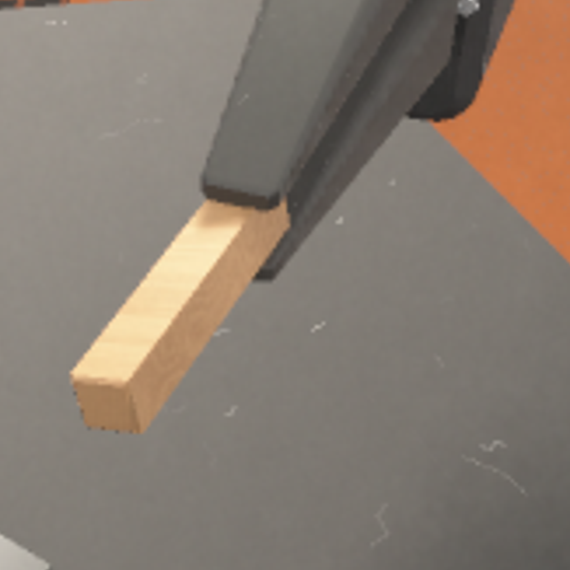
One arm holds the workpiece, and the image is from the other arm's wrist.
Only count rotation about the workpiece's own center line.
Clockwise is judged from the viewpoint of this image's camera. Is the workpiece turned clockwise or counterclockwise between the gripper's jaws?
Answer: counterclockwise
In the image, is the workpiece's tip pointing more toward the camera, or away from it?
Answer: toward
